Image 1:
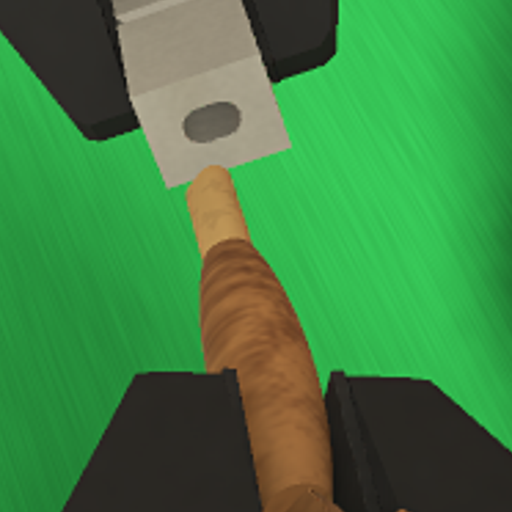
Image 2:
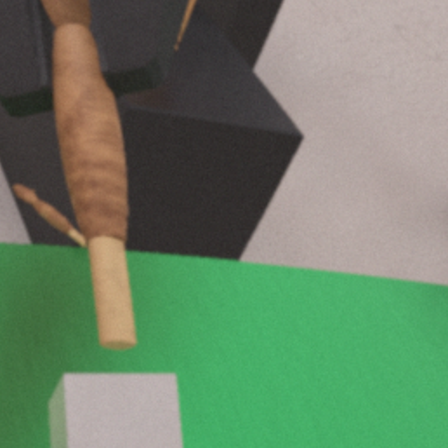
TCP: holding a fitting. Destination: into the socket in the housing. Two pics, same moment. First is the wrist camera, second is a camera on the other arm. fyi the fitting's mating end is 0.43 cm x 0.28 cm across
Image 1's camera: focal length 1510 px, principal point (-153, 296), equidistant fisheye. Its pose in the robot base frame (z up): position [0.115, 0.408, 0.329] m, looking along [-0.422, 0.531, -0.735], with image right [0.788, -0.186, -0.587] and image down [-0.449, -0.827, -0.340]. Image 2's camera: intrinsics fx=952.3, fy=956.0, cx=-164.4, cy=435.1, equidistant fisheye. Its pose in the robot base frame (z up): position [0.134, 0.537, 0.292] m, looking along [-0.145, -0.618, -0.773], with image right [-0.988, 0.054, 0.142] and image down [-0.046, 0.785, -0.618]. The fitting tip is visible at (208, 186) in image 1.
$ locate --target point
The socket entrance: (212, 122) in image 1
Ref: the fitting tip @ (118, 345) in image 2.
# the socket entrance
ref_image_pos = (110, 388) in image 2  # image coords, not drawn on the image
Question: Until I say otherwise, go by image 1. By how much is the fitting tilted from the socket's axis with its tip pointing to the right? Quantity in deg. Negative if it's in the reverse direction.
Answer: -2

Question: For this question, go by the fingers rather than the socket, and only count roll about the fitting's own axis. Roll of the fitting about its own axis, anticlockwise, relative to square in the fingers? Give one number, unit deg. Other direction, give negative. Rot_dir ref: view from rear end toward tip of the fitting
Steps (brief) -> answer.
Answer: Across its tip, its midline runs from (192, 206) to (223, 166)
Square in the fingers, that would run from (205, 209) to (211, 163)
So it's rolled about 29° clockwise
Answer: -29

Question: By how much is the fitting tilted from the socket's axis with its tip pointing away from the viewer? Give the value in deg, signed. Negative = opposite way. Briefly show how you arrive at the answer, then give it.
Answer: If it were straight, the fitting would be seen about 35° from end-on
It's seen about 31° from end-on
Its rear end leans 35 - 31 = 4° toward the viewer, so its tip points away from the viewer
Answer: +4

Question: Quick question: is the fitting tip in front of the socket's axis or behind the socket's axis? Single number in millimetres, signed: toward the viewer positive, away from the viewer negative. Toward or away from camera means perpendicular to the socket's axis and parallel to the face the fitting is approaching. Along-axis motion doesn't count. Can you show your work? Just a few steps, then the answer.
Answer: Image 1: tip at (208, 186), socket at (212, 122)
Image 2: tip at (118, 345), socket at (110, 388)
Let g be the gap along the axis, d the offset away from image 1's camera, and s the offset to the right in image 1
s ≈ -1.6 mm
In image 1 it looks 4.8 mm out along the axis: 0.54 g + 0.84 d + 0.01 s = 4.8
In image 2 it looks 4.4 mm out along the axis: 0.96 g - 0.29 d + 0.04 s = 4.4
Solving: g = 5.3 mm, d = 2.3 mm
Answer: -2.3

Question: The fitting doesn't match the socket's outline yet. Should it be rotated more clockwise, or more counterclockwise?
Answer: It should be rotated more clockwise.

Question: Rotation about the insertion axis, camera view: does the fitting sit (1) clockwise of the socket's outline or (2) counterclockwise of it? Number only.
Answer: 2

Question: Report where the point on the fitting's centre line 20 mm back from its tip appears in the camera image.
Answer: (249, 331)

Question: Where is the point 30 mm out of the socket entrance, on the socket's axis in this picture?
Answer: (269, 364)

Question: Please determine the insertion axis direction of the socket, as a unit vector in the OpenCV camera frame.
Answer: [0.06, -0.62, 0.78]

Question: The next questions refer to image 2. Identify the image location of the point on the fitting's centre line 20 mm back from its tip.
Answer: (95, 171)

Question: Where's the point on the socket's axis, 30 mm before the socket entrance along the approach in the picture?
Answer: (83, 131)

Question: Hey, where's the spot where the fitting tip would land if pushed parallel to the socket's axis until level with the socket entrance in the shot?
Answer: (122, 395)

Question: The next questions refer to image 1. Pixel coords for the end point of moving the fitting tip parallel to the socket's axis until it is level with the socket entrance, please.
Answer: (199, 149)

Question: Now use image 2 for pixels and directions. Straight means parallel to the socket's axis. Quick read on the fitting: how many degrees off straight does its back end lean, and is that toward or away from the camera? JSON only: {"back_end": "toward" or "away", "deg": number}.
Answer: {"back_end": "toward", "deg": 4}

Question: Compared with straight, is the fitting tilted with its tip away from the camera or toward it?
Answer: It's tilted with its tip away from the camera.
